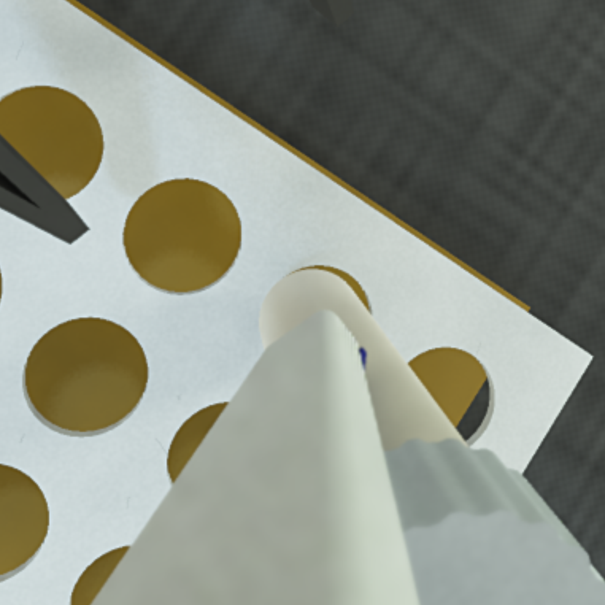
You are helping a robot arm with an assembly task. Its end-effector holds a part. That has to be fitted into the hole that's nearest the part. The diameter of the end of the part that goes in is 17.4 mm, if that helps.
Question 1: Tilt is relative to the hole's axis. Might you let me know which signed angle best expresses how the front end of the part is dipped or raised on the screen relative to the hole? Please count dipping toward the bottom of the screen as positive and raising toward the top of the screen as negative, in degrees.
-2°
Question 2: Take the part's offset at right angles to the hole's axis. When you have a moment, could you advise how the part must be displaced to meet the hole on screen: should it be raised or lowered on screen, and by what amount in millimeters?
Lowered, 2.6 mm
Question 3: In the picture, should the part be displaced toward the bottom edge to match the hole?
Yes
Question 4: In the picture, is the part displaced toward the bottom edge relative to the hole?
No
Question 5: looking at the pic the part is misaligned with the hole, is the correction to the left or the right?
to the right
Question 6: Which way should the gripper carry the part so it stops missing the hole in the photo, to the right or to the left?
It should carry it to the right.
